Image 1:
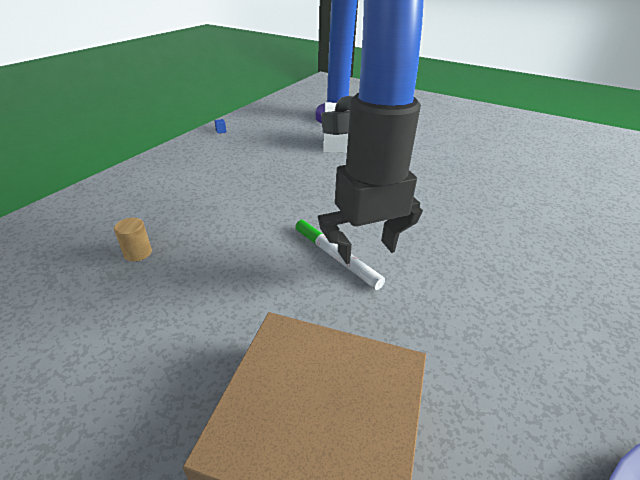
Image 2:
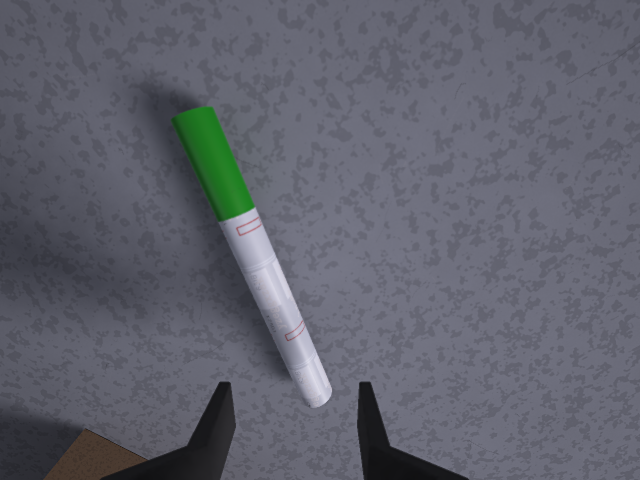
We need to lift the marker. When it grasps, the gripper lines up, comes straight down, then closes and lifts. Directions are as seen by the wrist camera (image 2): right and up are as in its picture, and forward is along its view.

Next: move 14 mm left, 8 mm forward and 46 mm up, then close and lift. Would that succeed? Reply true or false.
false
